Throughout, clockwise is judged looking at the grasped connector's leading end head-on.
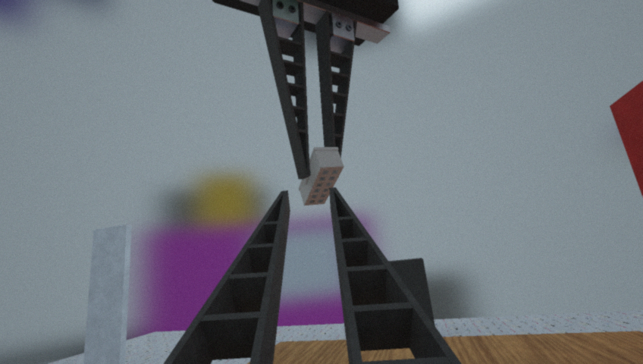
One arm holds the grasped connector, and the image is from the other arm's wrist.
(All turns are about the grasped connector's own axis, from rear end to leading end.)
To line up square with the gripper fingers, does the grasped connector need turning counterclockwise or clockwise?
Clockwise
